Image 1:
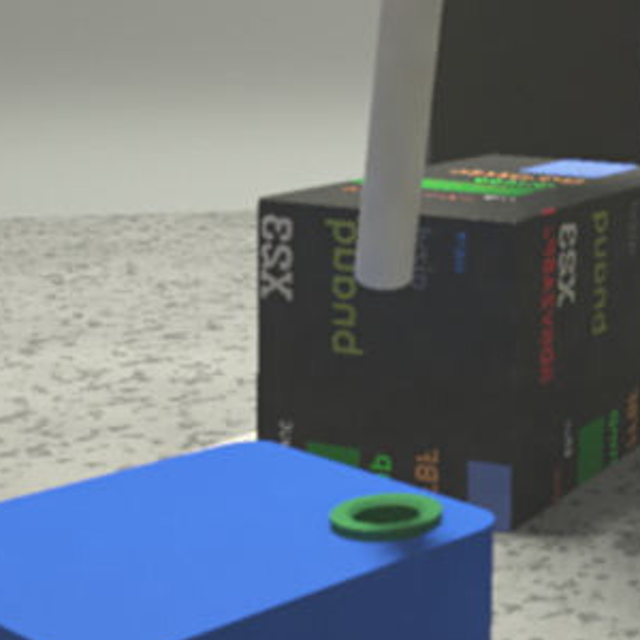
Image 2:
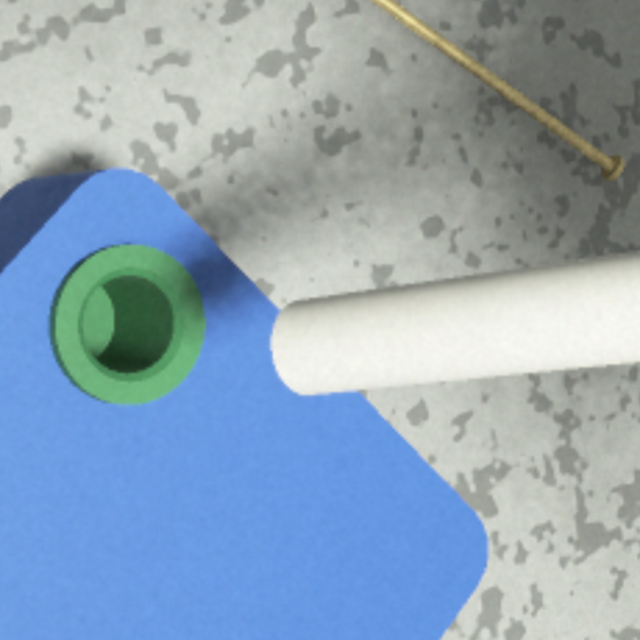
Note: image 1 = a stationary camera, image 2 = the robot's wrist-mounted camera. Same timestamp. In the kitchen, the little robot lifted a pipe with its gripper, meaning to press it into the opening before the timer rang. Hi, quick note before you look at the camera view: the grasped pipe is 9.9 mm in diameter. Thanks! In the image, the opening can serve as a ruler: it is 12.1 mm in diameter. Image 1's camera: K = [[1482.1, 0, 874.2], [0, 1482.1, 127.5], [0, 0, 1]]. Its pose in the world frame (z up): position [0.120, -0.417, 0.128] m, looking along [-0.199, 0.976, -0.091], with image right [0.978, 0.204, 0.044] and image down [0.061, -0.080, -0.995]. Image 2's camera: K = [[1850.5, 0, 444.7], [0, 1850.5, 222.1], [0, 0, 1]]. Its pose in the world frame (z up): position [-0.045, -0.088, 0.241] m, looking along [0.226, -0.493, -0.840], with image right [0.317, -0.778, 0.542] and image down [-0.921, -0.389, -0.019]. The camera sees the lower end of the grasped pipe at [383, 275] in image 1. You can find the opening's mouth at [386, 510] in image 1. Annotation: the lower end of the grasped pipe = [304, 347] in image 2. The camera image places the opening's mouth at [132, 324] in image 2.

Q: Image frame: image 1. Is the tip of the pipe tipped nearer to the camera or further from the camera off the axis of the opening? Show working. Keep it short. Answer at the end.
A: If it were straight, the pipe would be seen about 79° from end-on
It's seen about 59° from end-on
Its back end leans 79 - 59 = 20° nearer to the camera, so its tip points further from the camera
Answer: further

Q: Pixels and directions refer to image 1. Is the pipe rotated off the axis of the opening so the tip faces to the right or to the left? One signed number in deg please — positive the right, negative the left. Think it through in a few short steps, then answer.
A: Tip at [383, 275]
30 mm back along its center line: [398, 126]
If it were straight, that would be at [385, 110]
The difference has a component of 13.1 px to the right
At about 5.96 px/mm, that's 13.1 / 5.96 = 2.2 mm
Its back end leans asin(2.2 / 30) = 4° that way, so its tip points to the left
Answer: -4
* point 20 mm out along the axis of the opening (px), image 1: [388, 404]
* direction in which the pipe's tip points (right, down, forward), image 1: [-0.22, 0.90, 0.38]
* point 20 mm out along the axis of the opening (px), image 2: [202, 329]
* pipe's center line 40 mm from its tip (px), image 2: [633, 307]
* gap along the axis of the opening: 44.0 mm
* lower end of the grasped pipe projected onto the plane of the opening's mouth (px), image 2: [133, 334]
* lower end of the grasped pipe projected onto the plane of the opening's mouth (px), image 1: [380, 511]

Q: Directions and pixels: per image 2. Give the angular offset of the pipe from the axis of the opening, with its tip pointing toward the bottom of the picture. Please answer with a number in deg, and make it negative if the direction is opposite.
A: 8
